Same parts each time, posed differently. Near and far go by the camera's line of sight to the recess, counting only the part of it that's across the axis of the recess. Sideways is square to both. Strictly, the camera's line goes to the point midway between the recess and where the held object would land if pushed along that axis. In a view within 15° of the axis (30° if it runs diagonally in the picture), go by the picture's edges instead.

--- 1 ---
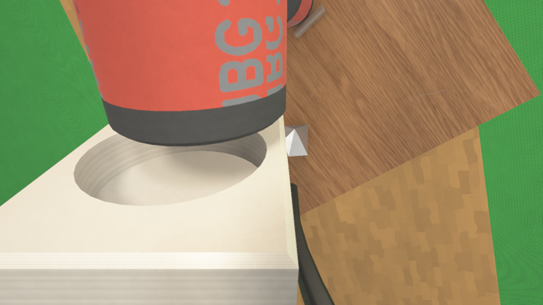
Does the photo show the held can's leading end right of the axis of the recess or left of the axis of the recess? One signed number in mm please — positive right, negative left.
11.0
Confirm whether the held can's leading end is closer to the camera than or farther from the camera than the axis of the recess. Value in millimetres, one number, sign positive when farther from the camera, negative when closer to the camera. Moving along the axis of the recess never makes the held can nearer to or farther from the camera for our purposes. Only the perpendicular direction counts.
9.2
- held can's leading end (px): (202, 111)
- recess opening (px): (177, 149)
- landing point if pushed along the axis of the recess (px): (205, 136)

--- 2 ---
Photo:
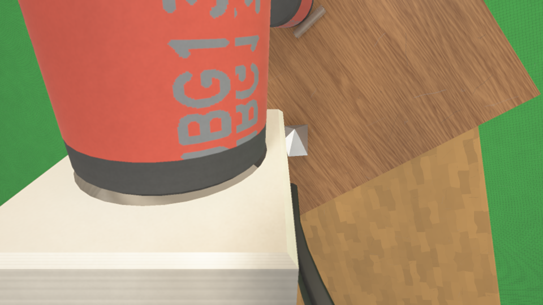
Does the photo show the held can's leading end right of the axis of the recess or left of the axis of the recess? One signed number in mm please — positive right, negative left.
-0.1
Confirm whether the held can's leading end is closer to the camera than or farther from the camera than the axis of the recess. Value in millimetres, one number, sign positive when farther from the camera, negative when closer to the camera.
0.0
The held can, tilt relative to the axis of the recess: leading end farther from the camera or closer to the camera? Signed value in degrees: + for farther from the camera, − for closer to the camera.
1
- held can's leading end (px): (177, 146)
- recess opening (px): (177, 149)
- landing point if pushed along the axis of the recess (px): (177, 149)

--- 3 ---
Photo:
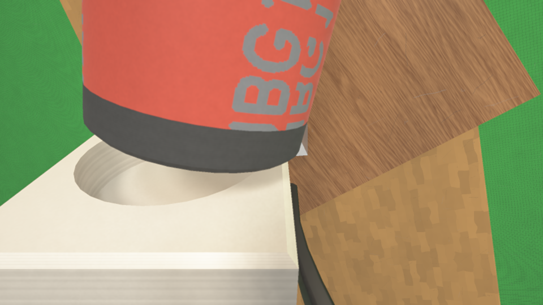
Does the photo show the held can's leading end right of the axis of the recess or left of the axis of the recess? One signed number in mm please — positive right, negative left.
8.8
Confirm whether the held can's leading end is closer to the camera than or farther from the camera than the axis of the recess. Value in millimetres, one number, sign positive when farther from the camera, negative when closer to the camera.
-11.3
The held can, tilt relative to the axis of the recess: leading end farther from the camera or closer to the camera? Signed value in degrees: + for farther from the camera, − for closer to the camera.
-3
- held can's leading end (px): (201, 129)
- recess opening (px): (177, 149)
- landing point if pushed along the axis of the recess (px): (205, 160)

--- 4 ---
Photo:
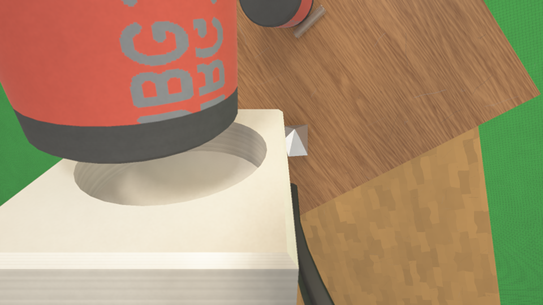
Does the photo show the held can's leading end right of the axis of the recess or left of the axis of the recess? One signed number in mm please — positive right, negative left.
-8.9
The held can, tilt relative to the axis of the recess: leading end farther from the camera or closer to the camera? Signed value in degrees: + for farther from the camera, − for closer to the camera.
5
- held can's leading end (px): (143, 114)
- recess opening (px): (177, 149)
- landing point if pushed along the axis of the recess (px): (151, 150)

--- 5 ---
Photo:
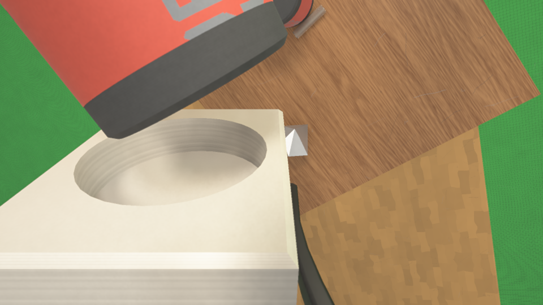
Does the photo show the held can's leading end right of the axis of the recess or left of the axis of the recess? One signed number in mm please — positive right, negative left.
11.3
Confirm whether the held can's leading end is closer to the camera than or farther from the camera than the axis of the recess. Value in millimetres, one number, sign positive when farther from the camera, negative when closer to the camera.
-3.5
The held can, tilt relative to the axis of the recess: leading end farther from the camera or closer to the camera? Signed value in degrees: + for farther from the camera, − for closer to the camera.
-13
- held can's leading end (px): (202, 88)
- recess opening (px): (177, 149)
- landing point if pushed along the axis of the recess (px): (209, 150)

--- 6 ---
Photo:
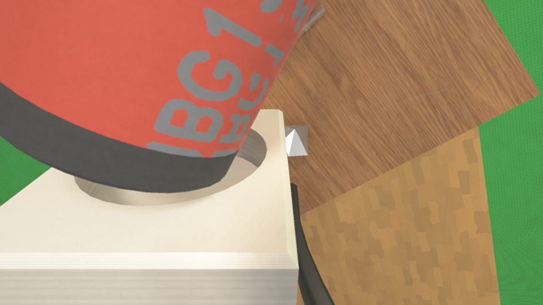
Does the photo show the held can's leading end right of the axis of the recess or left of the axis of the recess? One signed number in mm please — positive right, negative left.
-14.3
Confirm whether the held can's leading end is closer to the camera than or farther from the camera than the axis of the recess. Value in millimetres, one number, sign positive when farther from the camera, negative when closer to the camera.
-11.0
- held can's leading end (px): (125, 129)
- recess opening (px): (177, 149)
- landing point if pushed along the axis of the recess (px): (136, 172)

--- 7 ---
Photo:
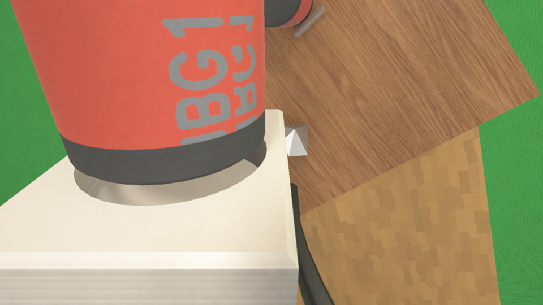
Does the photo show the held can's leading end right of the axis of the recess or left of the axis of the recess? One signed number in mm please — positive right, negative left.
0.0
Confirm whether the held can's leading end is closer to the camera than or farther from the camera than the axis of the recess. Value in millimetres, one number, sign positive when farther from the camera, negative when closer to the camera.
0.0
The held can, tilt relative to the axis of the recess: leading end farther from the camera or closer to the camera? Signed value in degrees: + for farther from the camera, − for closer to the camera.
0
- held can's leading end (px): (175, 137)
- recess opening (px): (177, 149)
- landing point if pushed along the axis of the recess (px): (177, 149)

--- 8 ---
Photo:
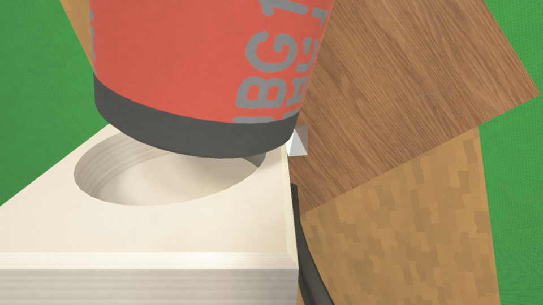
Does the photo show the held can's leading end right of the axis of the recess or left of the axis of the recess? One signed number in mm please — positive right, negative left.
10.5
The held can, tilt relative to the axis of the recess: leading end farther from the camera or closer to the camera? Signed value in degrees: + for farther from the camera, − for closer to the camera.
5
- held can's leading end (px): (203, 111)
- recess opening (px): (177, 149)
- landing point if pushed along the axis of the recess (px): (207, 148)
